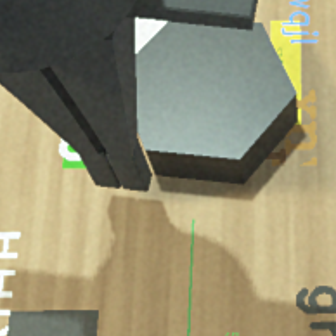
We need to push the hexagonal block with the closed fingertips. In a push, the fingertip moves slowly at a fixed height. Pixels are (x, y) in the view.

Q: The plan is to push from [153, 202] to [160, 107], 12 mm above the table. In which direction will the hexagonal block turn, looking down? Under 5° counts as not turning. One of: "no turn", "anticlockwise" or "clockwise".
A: clockwise
